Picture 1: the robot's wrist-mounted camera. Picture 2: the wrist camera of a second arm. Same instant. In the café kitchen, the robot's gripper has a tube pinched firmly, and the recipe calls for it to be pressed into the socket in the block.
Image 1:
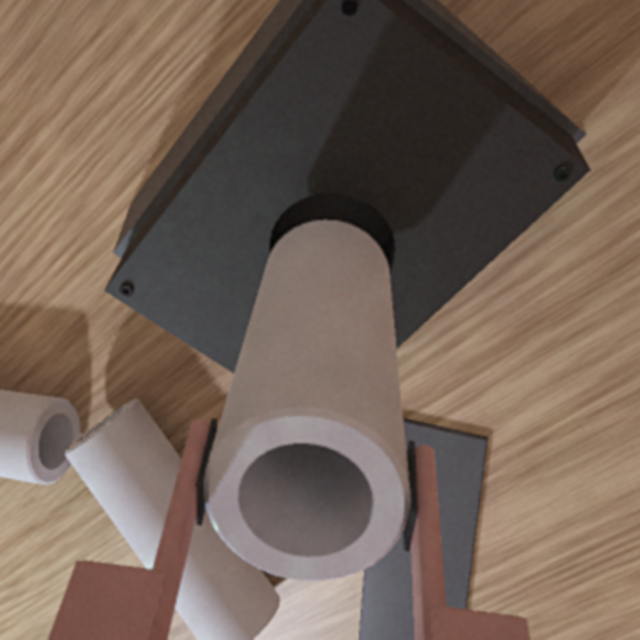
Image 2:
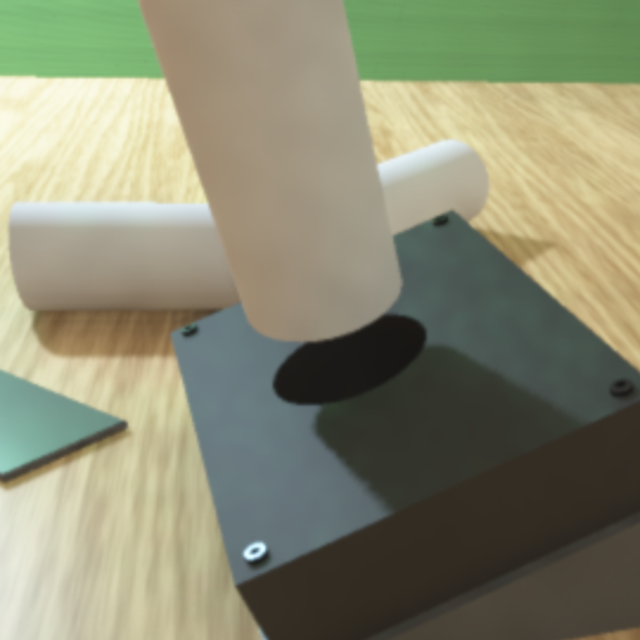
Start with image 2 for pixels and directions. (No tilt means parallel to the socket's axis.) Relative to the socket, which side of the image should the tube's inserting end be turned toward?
Right
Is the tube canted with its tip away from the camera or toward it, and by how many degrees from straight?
Tip away from the camera, 8.2°
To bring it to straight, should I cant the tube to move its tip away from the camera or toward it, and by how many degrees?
Tip toward the camera, 8.2°
